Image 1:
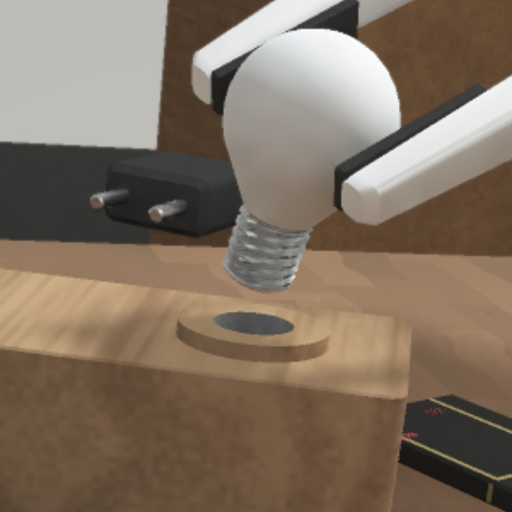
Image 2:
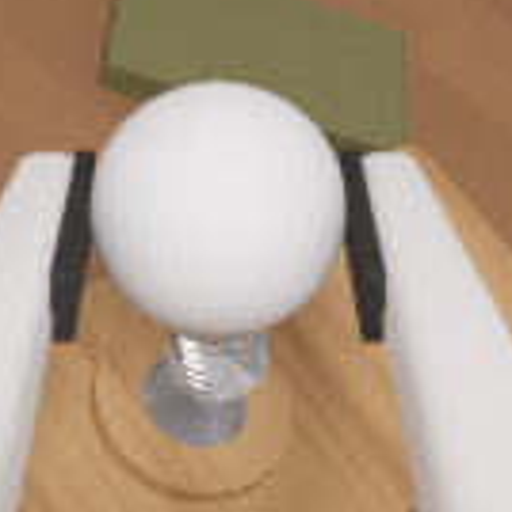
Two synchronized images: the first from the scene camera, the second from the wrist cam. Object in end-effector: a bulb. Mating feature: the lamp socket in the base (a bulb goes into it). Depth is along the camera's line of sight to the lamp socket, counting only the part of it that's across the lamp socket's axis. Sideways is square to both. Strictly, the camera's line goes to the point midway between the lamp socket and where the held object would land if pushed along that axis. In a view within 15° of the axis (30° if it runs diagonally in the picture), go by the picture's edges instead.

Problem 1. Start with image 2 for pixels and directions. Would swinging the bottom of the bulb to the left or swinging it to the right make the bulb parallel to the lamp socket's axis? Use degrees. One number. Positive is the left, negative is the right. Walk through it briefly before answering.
Bottom at (217, 362)
30 mm back along its center line: (217, 193)
If it were straight, that would be at (313, 214)
The difference has a component of 90.9 px to the left
At about 9.73 px/mm, that's 90.9 / 9.73 = 9.3 mm
Its top leans asin(9.3 / 30) = 18° that way, so its bottom points to the right
Answer: 18
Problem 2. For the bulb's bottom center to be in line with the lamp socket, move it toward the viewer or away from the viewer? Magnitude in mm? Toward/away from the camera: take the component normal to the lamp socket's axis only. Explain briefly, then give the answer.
Image 2: bottom at (217, 362), lamp socket at (195, 399)
Image 1: bottom at (256, 274), lamp socket at (253, 323)
Let g be the gap along the axis, d the offset away from image 2's camera, and s the offset to the right in image 2
s ≈ -0.1 mm
In image 2 it looks 5.1 mm out along the axis: 0.58 g + 0.81 d = 5.1
In image 1 it looks 7.9 mm out along the axis: 0.96 g - 0.09 d + 0.25 s = 7.9
Solving: g = 8.3 mm, d = 0.4 mm
Answer: Toward, 0.4 mm
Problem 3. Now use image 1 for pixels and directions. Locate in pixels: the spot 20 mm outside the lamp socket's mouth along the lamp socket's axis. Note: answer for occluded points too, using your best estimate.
(266, 201)
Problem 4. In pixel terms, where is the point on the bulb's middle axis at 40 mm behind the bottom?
(338, 43)
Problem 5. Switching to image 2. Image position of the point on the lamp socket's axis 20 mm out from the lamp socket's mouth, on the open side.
(251, 312)
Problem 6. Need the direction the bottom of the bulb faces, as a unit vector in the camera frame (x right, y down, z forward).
[0.00, 0.66, 0.75]
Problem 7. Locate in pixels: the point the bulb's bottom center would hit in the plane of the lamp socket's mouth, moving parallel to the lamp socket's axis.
(195, 396)
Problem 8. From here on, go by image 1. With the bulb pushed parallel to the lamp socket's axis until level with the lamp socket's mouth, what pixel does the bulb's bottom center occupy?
(251, 323)
